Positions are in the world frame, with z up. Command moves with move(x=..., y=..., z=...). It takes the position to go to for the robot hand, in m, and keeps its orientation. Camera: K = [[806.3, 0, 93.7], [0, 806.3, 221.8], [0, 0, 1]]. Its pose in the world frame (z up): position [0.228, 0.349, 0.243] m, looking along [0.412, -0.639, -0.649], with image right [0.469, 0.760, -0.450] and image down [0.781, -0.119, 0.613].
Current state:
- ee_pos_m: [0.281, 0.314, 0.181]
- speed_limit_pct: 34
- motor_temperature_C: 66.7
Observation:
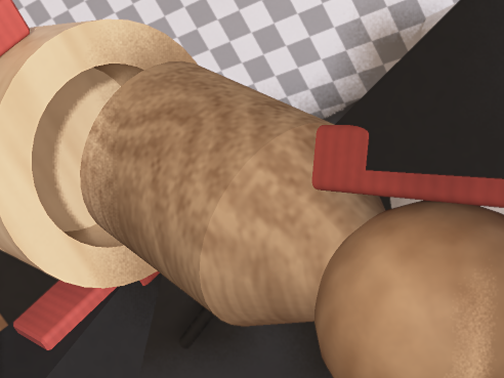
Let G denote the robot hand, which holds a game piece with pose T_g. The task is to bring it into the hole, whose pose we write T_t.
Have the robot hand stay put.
move(x=0.281, y=0.314, z=0.181)
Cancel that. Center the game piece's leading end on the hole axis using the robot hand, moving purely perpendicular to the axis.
move(x=0.282, y=0.313, z=0.182)
